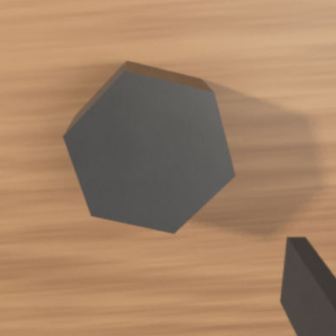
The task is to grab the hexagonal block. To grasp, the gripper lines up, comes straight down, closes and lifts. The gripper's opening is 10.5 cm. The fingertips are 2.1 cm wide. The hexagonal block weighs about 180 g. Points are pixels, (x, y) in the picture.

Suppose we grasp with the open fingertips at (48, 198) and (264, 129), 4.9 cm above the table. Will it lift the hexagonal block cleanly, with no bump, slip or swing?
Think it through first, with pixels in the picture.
Way in: clear.
Between the pads: nothing. They close 0.4 cm short of it.
Answer: No.
